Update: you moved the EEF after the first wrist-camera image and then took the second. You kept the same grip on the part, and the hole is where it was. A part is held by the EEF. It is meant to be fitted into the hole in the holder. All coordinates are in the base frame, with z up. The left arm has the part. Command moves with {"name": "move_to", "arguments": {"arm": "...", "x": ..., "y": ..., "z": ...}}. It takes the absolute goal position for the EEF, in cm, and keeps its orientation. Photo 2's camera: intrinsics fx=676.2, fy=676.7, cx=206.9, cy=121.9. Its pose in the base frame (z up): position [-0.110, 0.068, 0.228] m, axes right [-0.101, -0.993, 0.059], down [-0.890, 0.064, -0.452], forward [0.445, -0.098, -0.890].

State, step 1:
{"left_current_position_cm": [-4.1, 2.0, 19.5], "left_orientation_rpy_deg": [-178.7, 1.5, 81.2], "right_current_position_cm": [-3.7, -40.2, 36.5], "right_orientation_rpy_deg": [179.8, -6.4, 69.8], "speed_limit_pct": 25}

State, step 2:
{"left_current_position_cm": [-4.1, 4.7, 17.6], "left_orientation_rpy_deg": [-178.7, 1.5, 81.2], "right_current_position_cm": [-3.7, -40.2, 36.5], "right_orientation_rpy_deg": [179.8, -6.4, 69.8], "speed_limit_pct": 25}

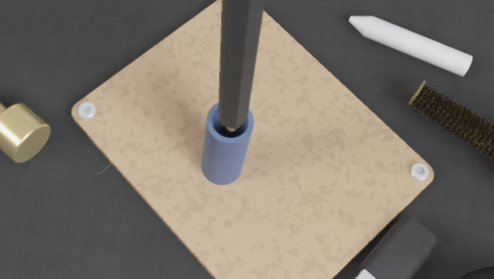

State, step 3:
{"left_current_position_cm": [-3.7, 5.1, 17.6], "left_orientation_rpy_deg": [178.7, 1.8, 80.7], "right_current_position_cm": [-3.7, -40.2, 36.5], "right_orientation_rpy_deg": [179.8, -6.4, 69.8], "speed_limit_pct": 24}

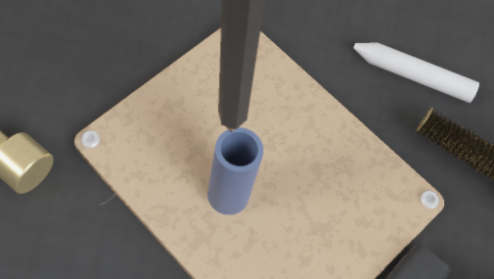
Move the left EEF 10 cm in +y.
{"name": "move_to", "arguments": {"arm": "left", "x": -3.7, "y": 15.1, "z": 17.6}}

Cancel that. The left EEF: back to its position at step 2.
{"name": "move_to", "arguments": {"arm": "left", "x": -4.1, "y": 4.7, "z": 17.6}}
